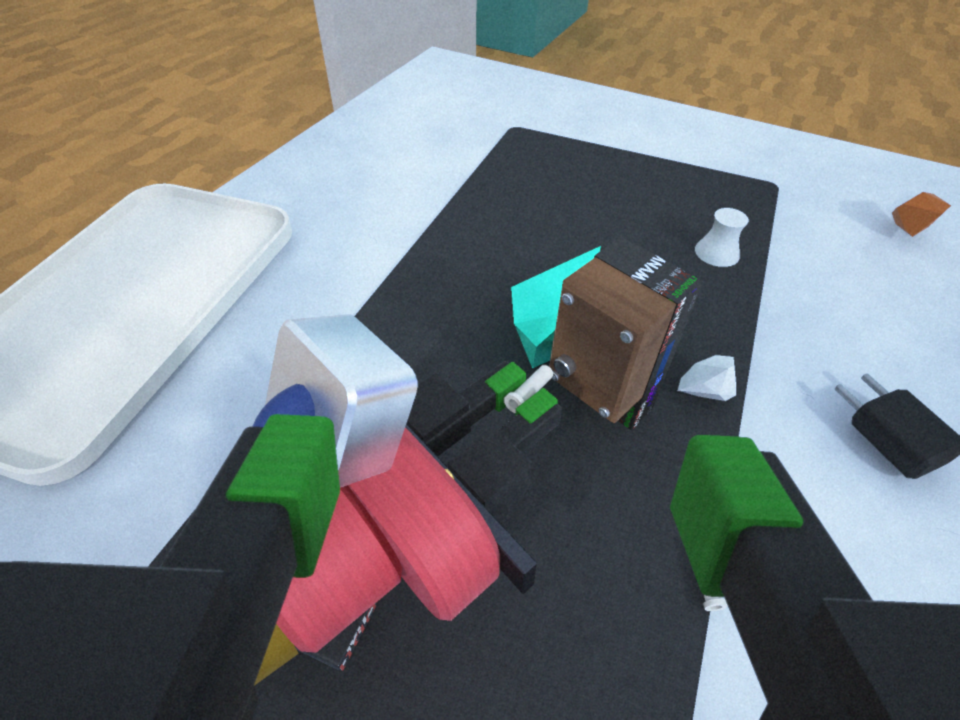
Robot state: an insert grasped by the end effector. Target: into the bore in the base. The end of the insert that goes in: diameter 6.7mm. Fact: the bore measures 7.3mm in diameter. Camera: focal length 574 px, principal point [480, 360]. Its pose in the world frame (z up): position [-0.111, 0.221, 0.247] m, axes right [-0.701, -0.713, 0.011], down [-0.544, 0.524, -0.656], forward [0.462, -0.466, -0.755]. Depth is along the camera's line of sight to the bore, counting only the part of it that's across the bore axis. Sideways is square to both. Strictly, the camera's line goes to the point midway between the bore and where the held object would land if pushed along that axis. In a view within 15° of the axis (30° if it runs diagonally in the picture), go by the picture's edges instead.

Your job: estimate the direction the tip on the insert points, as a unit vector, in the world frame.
[0.14, -0.98, -0.14]
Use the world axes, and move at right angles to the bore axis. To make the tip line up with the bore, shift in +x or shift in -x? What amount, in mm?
0 mm
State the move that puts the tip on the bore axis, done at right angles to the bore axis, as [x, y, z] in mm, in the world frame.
[-0.3, 0.0, -6.5]
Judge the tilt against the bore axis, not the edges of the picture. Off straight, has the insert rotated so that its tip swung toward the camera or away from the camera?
Away from the camera
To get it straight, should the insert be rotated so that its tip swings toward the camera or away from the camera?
Toward the camera
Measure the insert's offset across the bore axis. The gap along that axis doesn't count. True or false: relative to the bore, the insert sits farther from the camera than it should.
False
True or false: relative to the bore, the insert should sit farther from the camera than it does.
True
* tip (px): [546, 371]
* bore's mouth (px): [561, 368]
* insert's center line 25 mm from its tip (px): [514, 403]
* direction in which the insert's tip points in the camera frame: [0.60, -0.50, 0.62]
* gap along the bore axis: 11 mm
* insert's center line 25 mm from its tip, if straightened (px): [507, 403]
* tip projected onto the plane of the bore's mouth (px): [562, 359]
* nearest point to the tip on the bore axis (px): [545, 381]
